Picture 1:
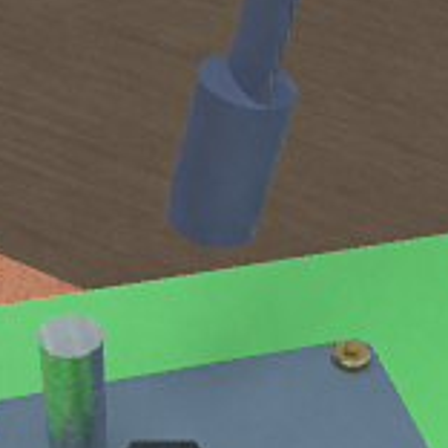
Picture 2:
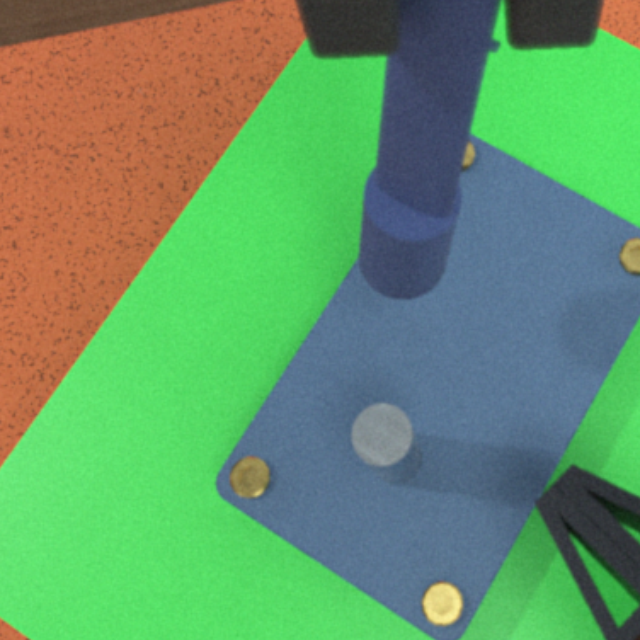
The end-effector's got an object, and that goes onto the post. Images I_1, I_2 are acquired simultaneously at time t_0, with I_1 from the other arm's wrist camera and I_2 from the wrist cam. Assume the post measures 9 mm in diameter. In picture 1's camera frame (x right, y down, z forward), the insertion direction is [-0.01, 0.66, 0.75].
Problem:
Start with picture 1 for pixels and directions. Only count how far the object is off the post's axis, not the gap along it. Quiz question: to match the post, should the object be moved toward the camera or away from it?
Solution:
Toward it

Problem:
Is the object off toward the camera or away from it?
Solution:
away

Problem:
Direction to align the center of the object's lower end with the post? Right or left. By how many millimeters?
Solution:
left, 19.6 mm

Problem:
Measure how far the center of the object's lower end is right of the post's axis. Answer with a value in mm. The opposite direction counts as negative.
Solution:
19.6

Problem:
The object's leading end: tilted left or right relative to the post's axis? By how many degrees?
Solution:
left, 11 degrees

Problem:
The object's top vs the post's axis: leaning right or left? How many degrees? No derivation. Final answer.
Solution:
right, 11 degrees

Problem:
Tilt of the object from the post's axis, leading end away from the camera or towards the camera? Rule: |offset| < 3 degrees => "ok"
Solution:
ok

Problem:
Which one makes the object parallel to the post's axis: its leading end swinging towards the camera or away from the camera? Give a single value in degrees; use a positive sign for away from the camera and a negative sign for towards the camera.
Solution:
1
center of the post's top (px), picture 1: (70, 335)
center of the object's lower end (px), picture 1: (210, 219)
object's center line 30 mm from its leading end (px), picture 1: (264, 18)
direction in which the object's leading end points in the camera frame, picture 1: [-0.20, 0.66, 0.73]
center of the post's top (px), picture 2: (382, 434)
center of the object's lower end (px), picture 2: (402, 258)
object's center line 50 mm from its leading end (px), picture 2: (431, 84)
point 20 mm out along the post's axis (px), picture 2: (370, 416)
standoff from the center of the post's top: 8.1 mm
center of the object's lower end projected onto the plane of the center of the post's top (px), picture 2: (405, 272)
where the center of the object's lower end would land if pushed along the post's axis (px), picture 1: (207, 265)
